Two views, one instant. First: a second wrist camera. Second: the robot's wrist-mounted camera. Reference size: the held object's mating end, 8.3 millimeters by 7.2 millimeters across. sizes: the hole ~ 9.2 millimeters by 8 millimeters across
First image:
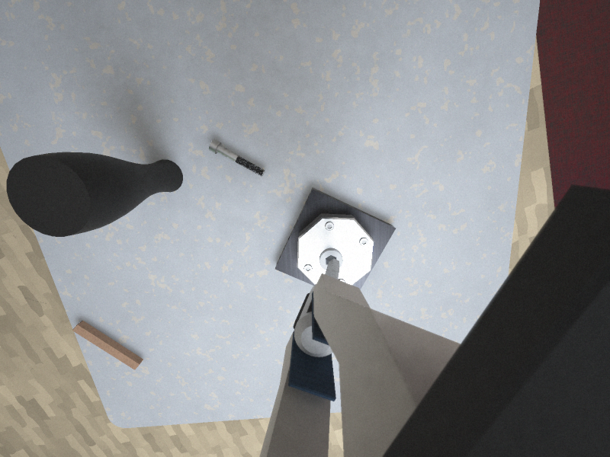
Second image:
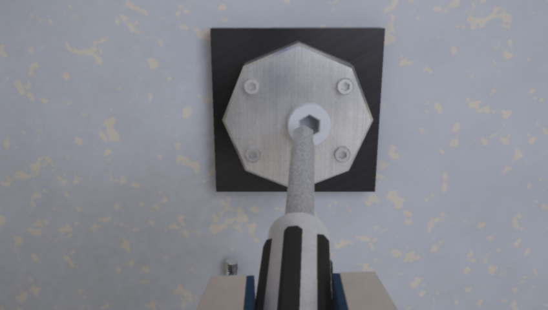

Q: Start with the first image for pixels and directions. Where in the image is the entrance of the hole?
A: (331, 260)
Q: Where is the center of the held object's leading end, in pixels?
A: (334, 264)
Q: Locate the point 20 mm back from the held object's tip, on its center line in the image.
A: (332, 271)
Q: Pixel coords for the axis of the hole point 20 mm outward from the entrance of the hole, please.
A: (333, 272)
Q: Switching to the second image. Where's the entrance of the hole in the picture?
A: (309, 126)
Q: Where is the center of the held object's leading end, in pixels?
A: (303, 134)
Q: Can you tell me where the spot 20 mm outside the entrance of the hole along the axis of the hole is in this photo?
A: (312, 139)
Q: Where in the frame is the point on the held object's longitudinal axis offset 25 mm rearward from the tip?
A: (301, 166)
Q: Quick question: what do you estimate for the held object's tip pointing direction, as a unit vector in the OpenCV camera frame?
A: [0.07, -0.47, 0.88]
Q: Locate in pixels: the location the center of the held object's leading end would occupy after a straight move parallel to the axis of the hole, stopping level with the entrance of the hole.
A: (301, 126)
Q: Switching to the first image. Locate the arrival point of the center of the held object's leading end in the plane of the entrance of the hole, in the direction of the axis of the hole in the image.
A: (333, 257)
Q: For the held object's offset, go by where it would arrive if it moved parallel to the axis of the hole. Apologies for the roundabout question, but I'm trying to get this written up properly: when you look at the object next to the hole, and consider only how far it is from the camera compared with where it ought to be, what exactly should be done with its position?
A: Move it farther from the camera
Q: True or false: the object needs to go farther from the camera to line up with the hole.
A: True
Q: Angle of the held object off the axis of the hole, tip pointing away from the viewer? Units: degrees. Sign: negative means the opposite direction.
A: +10
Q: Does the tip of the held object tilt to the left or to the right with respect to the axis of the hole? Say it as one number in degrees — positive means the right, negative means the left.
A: +6
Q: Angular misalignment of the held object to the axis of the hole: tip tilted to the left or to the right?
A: right
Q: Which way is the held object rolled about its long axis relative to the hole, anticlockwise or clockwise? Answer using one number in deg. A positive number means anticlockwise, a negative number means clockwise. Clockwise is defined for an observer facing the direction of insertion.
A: +2
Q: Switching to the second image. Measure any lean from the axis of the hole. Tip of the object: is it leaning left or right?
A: Right.
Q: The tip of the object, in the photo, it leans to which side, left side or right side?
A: right
